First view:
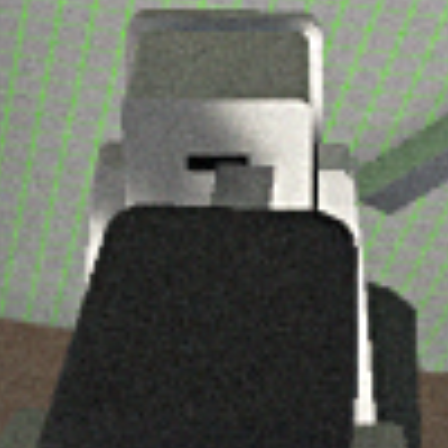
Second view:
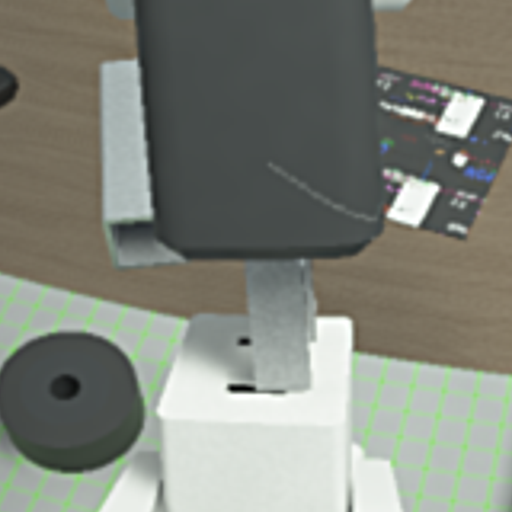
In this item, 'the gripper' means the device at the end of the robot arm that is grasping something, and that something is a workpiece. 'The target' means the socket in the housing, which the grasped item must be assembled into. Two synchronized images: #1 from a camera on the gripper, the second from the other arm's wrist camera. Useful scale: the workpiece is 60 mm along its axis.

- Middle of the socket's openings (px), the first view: [218, 211]
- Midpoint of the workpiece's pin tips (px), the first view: [247, 217]
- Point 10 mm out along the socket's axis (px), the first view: [214, 255]
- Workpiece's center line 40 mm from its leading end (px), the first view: [215, 422]
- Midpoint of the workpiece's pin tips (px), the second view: [288, 365]
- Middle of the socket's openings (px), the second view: [261, 365]
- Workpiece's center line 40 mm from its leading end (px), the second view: [263, 51]
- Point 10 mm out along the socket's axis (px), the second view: [259, 292]
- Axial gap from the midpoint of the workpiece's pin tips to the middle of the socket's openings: 0.3 mm
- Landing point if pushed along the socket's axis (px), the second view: [288, 367]
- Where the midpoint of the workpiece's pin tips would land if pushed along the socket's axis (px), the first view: [247, 215]

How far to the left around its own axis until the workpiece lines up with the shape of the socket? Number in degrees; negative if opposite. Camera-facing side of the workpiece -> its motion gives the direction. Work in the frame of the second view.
0

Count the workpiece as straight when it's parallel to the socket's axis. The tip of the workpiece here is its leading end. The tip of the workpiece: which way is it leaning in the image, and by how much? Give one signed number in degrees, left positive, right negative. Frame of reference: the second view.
-3°

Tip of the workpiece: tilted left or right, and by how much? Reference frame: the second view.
Right by 3°

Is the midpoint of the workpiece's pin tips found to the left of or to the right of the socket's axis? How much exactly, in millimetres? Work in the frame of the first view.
Right, 3.3 mm

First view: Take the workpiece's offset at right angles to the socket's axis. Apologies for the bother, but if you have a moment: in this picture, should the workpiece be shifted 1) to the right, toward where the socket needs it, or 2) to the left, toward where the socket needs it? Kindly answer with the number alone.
2
